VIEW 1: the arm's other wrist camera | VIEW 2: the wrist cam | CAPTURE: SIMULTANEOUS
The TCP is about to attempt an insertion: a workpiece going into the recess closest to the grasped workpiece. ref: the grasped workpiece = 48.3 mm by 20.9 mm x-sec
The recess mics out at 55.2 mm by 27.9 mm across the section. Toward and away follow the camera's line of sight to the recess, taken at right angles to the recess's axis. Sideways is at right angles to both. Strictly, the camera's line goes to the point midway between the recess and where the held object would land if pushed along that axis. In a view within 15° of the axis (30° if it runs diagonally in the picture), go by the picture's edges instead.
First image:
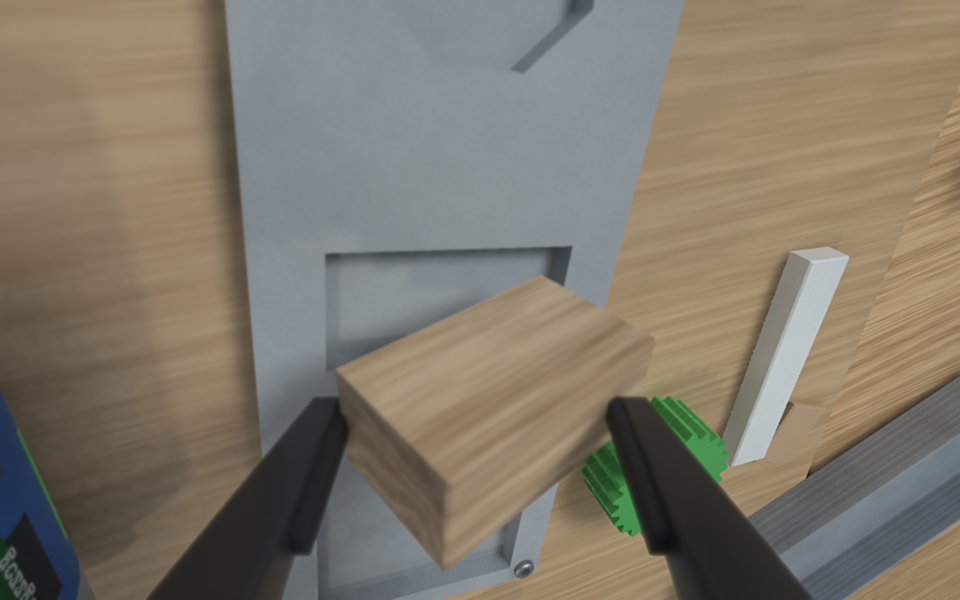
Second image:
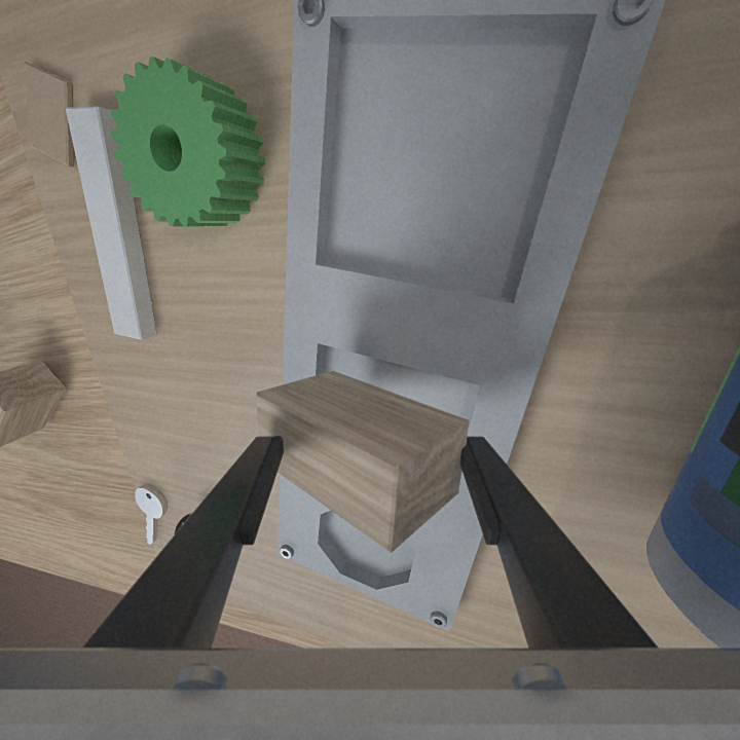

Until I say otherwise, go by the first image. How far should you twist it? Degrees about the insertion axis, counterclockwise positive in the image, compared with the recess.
-7

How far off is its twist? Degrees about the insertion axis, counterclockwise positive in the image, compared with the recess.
+7

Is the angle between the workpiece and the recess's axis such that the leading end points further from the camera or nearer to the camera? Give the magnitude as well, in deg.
13° nearer

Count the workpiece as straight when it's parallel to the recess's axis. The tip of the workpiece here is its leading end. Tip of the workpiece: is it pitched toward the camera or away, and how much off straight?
Toward, 13°

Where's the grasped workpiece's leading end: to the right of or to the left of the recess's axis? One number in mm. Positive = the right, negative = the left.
-6.1

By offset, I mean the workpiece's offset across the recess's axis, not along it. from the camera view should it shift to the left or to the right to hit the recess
to the right

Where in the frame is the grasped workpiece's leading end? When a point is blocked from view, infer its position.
(449, 357)

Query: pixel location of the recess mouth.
(453, 306)

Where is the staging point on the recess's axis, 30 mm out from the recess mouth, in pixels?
(505, 387)

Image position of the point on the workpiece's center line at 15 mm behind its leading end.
(502, 399)

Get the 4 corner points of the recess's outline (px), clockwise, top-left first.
(324, 253), (572, 246), (550, 347), (325, 371)

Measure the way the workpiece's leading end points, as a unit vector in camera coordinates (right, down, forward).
[-0.67, -0.44, 0.60]

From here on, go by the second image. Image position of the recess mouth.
(387, 400)

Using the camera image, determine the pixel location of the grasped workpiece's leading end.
(390, 424)

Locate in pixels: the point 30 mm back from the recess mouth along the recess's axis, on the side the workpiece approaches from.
(352, 447)

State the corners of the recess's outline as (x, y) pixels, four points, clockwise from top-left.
(317, 343), (480, 385), (460, 460), (312, 413)

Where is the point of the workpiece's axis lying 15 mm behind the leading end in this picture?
(354, 442)

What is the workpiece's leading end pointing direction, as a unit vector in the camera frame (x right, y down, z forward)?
[0.67, -0.20, 0.72]

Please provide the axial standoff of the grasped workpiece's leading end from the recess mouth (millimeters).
16.5

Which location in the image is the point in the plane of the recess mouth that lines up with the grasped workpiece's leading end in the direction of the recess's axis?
(405, 401)

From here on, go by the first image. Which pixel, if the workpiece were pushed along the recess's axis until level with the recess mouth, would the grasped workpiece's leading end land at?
(426, 315)

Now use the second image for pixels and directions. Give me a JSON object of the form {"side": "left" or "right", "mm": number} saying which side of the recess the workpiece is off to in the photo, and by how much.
{"side": "right", "mm": 4.9}
